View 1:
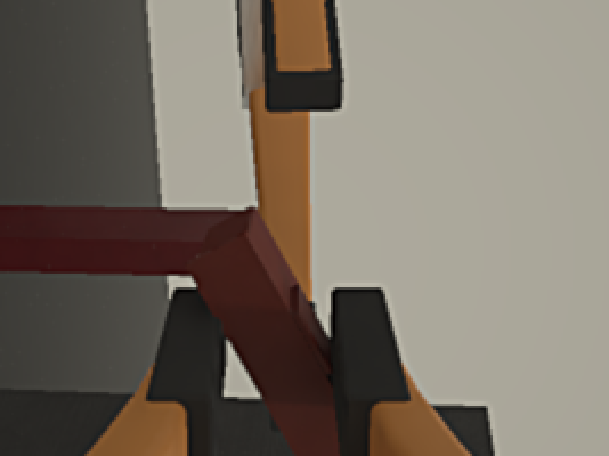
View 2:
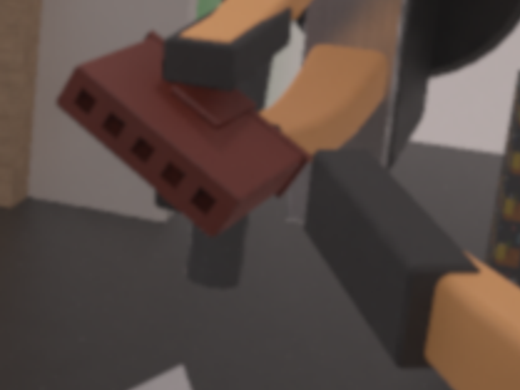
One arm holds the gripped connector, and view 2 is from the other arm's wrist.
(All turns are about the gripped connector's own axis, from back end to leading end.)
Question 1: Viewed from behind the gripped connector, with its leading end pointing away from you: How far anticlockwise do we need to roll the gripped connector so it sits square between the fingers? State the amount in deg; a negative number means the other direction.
-29
